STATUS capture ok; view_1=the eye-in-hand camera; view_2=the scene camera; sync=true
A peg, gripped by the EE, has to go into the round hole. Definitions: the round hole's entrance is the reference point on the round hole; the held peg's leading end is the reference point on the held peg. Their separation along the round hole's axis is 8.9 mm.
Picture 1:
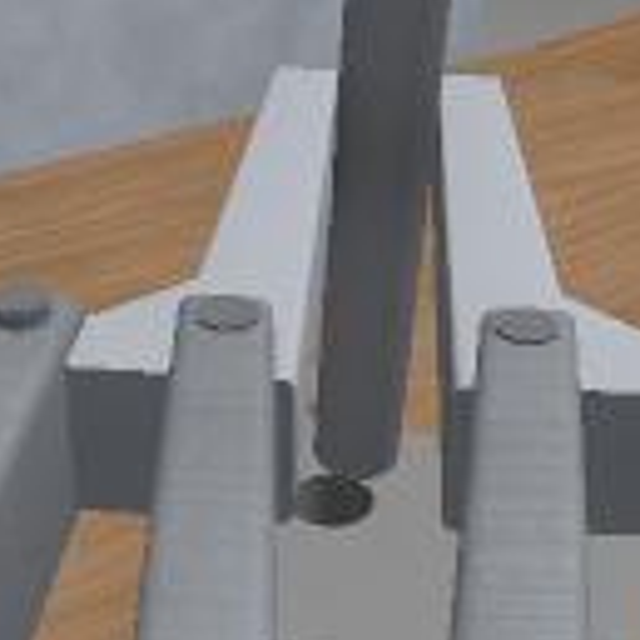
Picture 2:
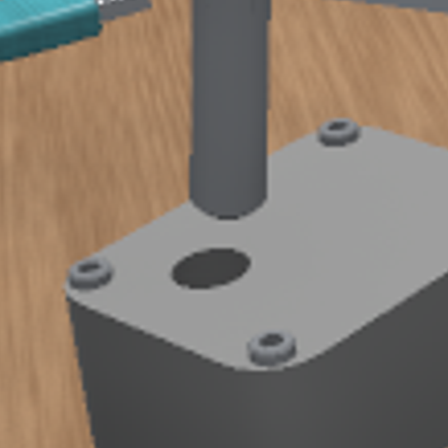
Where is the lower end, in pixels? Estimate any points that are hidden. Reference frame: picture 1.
(355, 457)
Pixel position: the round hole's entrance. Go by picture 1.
(330, 499)
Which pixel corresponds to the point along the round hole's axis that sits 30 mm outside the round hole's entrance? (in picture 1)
(335, 302)
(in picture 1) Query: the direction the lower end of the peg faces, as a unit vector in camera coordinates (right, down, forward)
[-0.08, 0.86, 0.51]
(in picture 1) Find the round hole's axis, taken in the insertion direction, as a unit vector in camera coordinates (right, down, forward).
[-0.04, 0.93, 0.36]
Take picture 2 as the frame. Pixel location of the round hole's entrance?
(210, 268)
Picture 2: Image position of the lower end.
(227, 205)
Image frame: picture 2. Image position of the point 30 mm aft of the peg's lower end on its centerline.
(231, 15)
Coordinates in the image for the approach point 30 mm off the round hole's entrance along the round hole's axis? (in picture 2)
(179, 78)
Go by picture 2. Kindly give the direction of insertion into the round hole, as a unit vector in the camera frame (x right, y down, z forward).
[0.13, 0.95, 0.29]
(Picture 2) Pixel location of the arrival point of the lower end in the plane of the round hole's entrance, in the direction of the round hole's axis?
(236, 260)
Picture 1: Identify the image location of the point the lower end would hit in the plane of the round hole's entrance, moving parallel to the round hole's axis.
(353, 512)
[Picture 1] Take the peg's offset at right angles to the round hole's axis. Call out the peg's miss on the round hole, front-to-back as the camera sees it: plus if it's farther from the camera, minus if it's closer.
-2.5 mm
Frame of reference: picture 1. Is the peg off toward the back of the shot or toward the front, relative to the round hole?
Toward the front
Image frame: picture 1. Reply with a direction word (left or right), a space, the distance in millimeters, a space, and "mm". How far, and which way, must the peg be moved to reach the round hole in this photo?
left 3.0 mm
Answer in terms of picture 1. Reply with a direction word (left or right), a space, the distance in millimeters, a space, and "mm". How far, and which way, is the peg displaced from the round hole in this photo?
right 3.0 mm
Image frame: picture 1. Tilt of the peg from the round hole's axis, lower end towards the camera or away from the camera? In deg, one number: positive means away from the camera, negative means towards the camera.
+9
